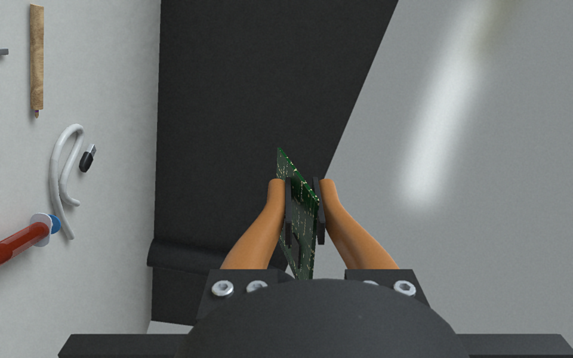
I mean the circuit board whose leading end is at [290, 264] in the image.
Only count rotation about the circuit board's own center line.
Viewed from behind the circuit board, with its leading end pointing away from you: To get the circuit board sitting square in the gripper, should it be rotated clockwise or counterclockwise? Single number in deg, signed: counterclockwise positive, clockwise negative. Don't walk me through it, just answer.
-16.0
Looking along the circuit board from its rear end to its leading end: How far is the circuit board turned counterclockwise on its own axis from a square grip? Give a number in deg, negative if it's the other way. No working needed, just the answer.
16.0
